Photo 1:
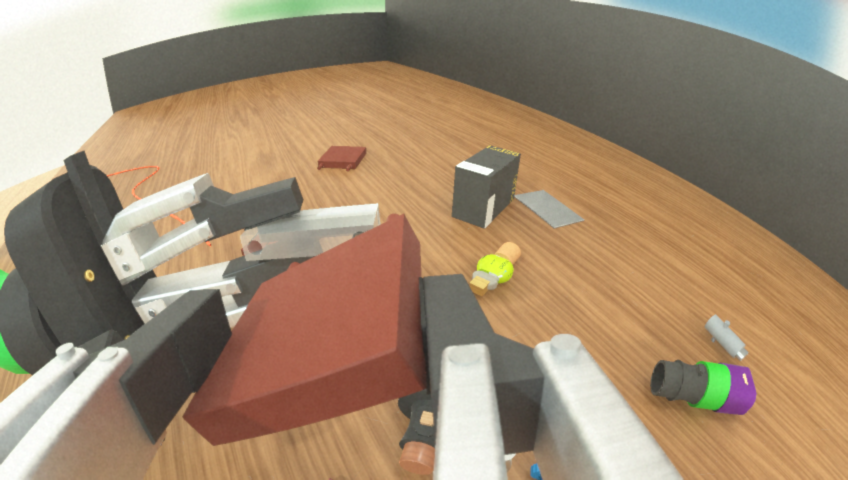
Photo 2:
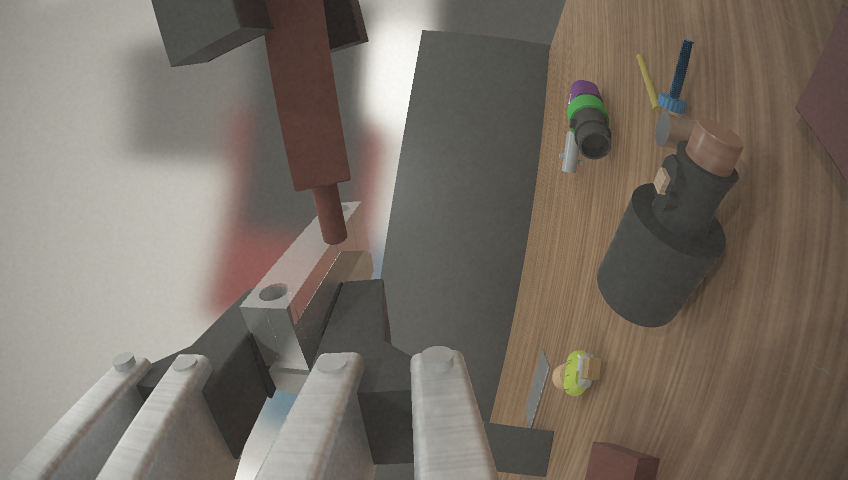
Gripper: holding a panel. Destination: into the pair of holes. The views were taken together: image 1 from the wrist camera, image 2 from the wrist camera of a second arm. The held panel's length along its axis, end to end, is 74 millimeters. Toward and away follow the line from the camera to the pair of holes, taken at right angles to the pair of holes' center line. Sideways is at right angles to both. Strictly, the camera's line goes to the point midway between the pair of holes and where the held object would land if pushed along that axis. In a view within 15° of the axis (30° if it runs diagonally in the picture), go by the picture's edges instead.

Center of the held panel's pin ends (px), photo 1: [343, 245]
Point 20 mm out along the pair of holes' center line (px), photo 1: [290, 270]
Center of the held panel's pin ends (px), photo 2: [331, 208]
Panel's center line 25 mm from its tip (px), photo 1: [329, 281]
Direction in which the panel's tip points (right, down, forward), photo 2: [0.11, 0.88, 0.46]
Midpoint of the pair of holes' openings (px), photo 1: [305, 243]
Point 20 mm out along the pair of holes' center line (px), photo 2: [292, 159]
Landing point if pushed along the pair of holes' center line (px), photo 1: [344, 241]
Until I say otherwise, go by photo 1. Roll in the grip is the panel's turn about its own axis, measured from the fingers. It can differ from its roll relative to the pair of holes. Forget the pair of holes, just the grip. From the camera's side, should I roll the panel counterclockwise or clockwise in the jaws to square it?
clockwise
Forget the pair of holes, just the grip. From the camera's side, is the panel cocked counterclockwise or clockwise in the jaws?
counterclockwise
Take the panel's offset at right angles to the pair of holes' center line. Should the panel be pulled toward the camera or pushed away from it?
pushed
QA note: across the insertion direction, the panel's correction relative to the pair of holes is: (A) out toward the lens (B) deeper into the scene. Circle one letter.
B
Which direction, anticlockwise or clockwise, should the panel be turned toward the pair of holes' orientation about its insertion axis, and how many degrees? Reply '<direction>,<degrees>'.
clockwise,23
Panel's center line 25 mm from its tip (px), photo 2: [312, 114]
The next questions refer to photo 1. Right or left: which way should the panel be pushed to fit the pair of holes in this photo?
It should be pushed to the left.
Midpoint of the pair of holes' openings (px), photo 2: [311, 242]
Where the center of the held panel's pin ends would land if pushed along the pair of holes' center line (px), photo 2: [333, 217]
